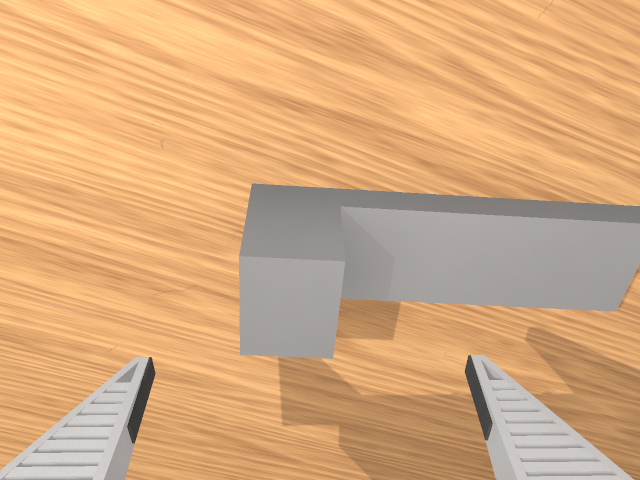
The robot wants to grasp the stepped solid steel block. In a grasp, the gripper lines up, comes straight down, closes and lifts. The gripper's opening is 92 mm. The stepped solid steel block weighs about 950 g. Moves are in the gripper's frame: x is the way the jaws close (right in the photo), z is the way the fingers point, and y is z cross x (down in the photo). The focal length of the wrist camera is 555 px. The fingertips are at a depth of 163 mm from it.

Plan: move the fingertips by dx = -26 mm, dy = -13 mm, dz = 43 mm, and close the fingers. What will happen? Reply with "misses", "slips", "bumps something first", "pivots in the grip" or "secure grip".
secure grip

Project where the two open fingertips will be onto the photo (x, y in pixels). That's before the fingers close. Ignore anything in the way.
(99, 245) and (367, 245)

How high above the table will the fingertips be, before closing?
22 mm

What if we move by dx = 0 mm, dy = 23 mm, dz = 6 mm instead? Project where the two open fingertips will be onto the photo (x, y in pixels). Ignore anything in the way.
(169, 401) and (450, 399)

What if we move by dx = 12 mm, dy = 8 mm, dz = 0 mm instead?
(197, 383) and (500, 381)

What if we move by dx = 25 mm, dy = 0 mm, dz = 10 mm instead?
(244, 340) and (540, 338)

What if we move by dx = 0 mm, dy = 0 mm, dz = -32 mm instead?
(123, 464) and (496, 460)
